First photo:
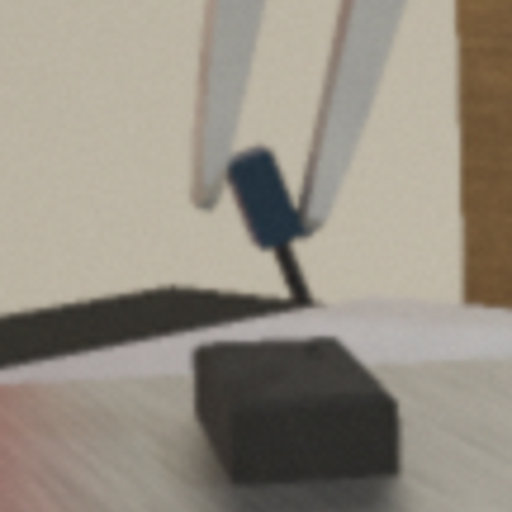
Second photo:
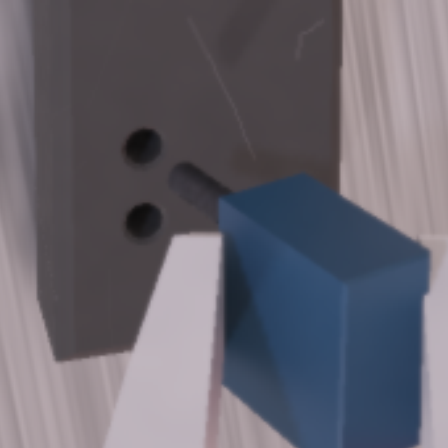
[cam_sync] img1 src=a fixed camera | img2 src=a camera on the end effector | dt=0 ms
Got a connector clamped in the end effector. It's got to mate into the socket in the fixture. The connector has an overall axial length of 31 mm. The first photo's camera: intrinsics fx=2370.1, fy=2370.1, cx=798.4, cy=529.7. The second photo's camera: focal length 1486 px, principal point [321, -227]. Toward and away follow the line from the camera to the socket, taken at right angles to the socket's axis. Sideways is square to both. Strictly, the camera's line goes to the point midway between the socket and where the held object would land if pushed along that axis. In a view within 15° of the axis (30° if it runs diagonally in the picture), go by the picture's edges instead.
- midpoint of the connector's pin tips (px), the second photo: [181, 216]

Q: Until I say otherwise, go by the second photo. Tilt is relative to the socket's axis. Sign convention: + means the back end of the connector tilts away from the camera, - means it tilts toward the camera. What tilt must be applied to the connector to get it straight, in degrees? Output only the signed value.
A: -10
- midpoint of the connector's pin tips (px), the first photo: [303, 301]
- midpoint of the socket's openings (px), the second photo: [144, 185]

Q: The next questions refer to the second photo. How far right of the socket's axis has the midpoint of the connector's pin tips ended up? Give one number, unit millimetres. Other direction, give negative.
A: 1.7
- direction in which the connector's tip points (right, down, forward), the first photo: [0.30, 0.90, 0.31]
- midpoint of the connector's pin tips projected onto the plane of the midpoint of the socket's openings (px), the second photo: [158, 173]

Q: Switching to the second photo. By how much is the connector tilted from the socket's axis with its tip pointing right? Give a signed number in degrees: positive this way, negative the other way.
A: -16

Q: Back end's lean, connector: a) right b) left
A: a
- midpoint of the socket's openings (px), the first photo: [311, 352]
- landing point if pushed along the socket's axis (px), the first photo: [305, 353]
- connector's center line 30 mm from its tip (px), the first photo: [246, 158]
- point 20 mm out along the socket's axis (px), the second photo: [189, 274]
